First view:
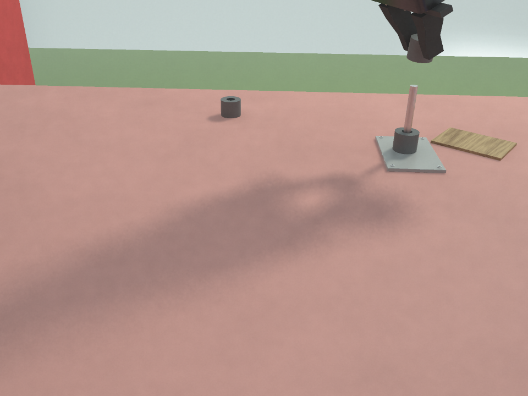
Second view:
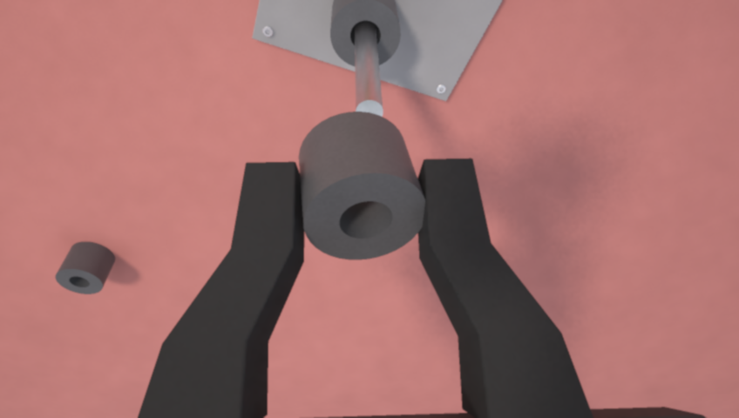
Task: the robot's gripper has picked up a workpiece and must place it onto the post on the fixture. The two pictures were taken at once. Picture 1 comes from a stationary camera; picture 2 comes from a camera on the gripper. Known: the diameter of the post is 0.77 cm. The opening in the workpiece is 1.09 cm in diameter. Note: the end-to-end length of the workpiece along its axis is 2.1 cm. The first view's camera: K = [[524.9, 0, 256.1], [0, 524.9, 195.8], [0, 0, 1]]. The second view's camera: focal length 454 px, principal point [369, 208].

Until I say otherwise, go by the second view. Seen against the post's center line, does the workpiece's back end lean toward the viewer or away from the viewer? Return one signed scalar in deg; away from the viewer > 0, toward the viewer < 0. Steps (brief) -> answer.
If it were straight, the workpiece would be seen about 39° from end-on
It's seen about 39° from end-on
Its back end leans 39 - 39 = 0°
Answer: 0
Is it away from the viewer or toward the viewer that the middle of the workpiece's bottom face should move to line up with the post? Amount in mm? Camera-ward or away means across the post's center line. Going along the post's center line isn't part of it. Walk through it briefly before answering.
The second view: leading end at [352, 156], post at [369, 112]
The first view: leading end at [419, 58], post at [414, 85]
Let g be the gap along the axis, d the offset away from the second view's camera, and s the offset to the right in the second view
s ≈ -4.6 mm
In the second view it looks 10.0 mm out along the axis: 0.55 g + 0.84 d + 0.03 s = 10.0
In the first view it looks 26.3 mm out along the axis: 0.97 g - 0.15 d - 0.22 s = 26.3
Solving: g = 25.4 mm, d = -4.5 mm
Answer: Away, 4.5 mm
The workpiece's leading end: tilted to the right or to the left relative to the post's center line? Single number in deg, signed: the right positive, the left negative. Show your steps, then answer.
Leading end at [352, 156]
20 mm back along its center line: [365, 218]
If it were straight, that would be at [353, 219]
The difference has a component of 12.6 px to the right
At about 4.94 px/mm, that's 12.6 / 4.94 = 2.6 mm
Its back end leans asin(2.6 / 20) = 7° that way, so its leading end points to the left
Answer: -7
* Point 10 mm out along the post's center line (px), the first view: [415, 75]
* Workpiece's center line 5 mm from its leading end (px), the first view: [420, 53]
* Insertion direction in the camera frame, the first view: [-0.01, 0.88, 0.47]
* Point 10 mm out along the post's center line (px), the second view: [370, 133]
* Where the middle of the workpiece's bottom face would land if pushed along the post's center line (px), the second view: [352, 98]
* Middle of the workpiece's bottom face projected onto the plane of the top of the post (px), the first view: [415, 84]
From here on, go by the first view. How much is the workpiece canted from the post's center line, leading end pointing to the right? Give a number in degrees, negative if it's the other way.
-4
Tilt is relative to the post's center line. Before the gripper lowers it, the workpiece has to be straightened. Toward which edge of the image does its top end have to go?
Left
